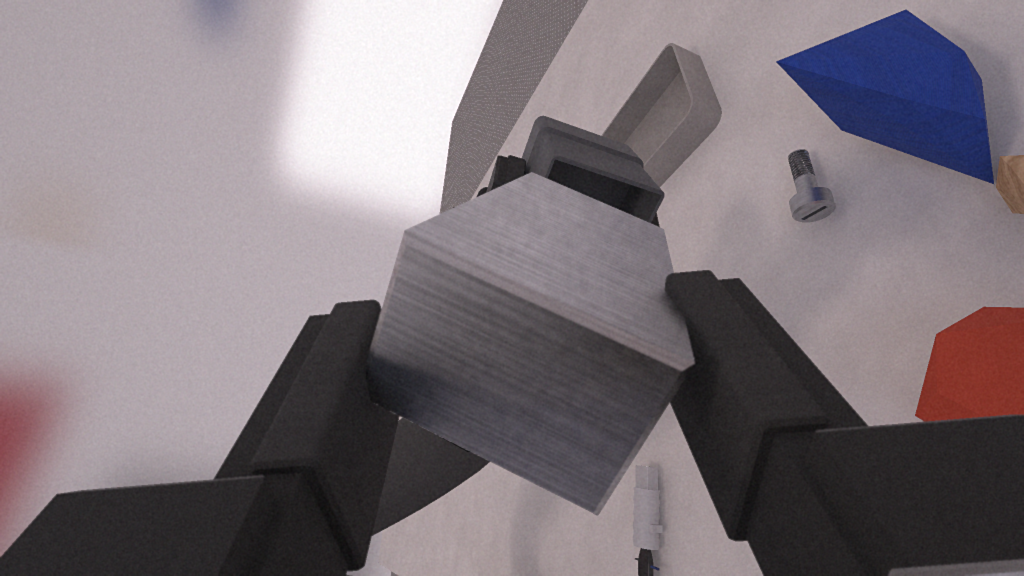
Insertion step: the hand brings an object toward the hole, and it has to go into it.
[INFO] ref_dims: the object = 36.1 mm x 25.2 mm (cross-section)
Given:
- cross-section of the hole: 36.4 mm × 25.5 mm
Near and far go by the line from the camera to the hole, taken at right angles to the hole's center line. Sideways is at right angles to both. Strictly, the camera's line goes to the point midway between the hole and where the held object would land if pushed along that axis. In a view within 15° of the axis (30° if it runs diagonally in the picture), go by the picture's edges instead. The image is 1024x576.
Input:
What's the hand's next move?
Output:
Tilt the object's tail end 9.6 degrees right and 17.5 degrees away from the camera, pivoting on its tip. Shift the object 7 mm right and 8 mm away from the camera. Then slide it straight in.

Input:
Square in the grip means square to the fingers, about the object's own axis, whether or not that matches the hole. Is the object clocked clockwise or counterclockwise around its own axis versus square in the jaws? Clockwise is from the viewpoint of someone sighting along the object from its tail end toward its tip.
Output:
clockwise

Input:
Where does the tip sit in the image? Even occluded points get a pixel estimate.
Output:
[577, 243]

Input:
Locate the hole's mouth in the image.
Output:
[593, 214]

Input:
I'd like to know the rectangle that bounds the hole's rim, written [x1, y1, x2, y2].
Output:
[526, 159, 661, 262]

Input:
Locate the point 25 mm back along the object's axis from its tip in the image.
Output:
[563, 270]

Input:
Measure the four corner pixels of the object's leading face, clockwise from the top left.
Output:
[535, 177], [657, 230], [617, 307], [504, 255]

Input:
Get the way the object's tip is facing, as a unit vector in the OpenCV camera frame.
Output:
[0.25, -0.32, 0.92]

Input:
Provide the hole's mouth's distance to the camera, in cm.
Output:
15.7 cm

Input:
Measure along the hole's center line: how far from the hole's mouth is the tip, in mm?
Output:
29 mm

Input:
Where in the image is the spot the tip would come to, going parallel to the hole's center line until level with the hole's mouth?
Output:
[563, 202]

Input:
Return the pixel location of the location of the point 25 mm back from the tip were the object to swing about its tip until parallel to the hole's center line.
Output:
[593, 293]
